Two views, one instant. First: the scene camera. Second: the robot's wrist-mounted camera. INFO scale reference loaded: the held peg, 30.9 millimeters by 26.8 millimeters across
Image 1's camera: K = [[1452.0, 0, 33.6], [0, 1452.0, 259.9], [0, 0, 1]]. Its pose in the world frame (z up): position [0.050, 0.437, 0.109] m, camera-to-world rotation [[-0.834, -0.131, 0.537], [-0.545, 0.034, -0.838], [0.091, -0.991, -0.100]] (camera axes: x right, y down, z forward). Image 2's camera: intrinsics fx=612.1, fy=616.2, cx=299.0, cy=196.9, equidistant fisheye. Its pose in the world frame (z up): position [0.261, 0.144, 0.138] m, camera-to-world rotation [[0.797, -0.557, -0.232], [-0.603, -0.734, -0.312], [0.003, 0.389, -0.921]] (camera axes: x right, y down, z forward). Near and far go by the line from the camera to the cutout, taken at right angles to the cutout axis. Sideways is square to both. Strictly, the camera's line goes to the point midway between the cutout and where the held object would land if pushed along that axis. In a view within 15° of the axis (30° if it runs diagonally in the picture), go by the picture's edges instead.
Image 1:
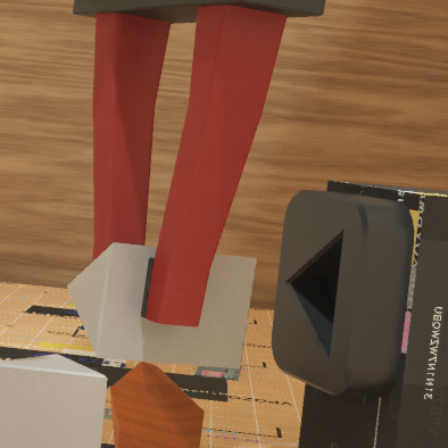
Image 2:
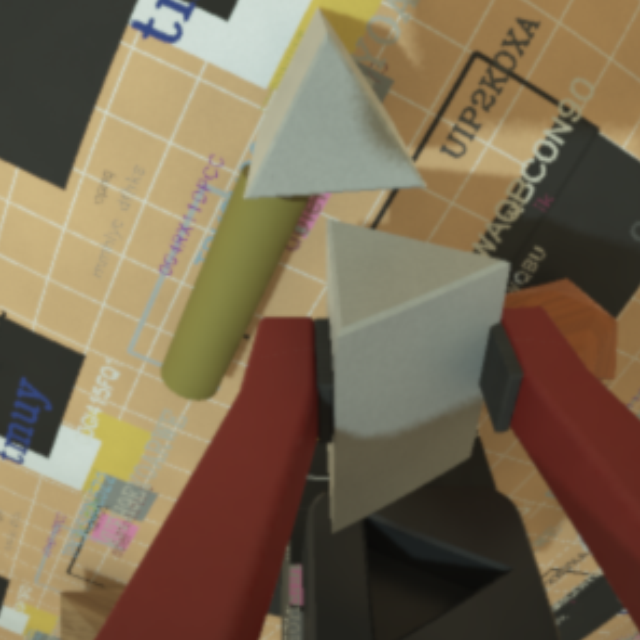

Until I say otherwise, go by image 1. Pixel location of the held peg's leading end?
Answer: [234, 308]
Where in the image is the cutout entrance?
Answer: [318, 292]
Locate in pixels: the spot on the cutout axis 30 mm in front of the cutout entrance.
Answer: [223, 286]
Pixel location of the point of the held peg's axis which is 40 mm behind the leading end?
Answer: [104, 296]
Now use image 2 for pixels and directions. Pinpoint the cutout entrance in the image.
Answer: [417, 574]
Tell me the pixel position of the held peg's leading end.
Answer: [376, 465]
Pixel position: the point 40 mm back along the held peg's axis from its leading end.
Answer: [391, 289]
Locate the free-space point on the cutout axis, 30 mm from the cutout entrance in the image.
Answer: [451, 490]
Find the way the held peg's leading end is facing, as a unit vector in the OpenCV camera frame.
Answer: [0.02, 0.90, 0.43]
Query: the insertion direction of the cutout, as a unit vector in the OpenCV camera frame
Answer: [-0.08, 0.92, 0.39]
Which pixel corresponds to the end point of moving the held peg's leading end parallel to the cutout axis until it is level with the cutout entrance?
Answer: [352, 559]
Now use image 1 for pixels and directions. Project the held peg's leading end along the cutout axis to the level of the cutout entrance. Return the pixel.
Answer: [338, 314]
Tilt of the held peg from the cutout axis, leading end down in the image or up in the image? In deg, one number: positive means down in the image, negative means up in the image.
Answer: 2
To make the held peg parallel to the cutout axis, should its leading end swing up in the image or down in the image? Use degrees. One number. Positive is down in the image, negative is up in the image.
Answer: -2
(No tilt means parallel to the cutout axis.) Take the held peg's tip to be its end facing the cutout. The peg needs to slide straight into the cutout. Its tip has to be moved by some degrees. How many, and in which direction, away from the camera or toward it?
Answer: 6 degrees, toward the camera.
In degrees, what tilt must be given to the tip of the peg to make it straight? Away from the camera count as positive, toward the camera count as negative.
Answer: -6°
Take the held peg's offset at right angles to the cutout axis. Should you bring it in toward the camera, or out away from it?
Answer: Out away from it
